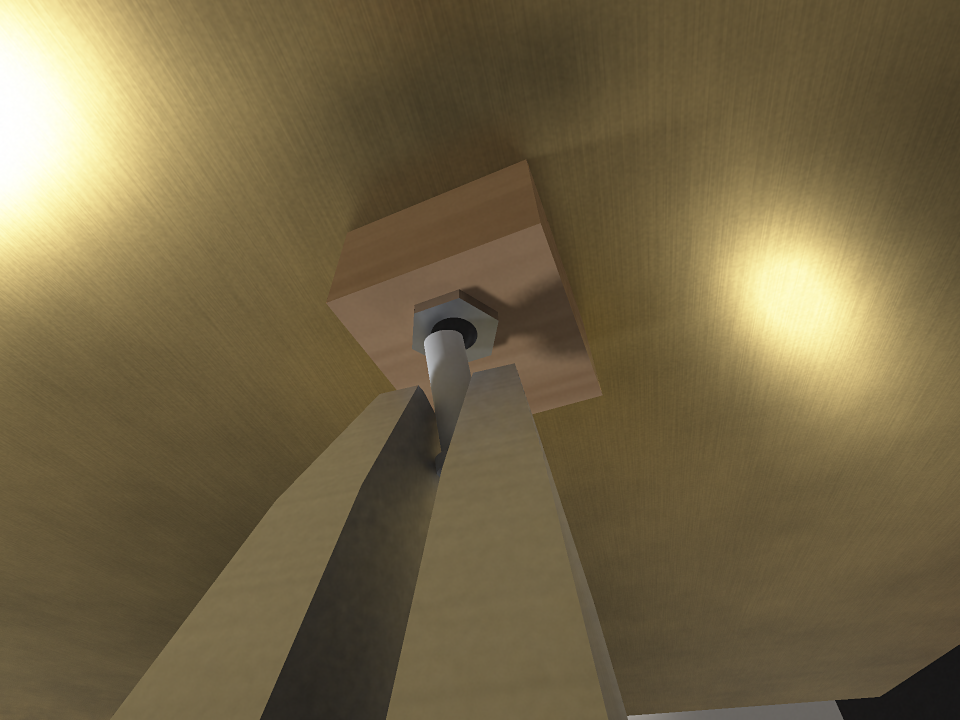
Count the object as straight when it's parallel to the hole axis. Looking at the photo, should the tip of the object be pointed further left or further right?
It should be pointed further right.

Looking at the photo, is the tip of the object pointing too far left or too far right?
It's pointing too far left.

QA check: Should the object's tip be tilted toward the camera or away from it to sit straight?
The tip should be tilted 13° away from the camera.

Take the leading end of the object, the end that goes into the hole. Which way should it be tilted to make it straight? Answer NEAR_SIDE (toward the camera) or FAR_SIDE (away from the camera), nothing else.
FAR_SIDE

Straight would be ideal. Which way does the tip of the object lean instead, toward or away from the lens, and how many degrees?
Toward the lens, 13°

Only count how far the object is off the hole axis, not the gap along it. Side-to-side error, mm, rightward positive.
-1.7 mm
